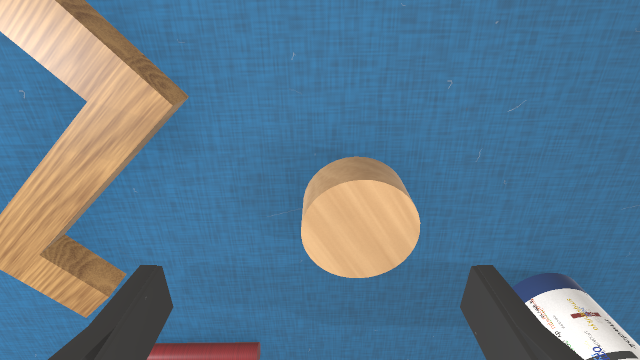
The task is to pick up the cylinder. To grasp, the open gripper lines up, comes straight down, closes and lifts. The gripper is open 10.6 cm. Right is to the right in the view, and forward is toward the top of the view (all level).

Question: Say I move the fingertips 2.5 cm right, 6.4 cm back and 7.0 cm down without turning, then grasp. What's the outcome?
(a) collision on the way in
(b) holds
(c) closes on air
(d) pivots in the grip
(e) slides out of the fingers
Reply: c
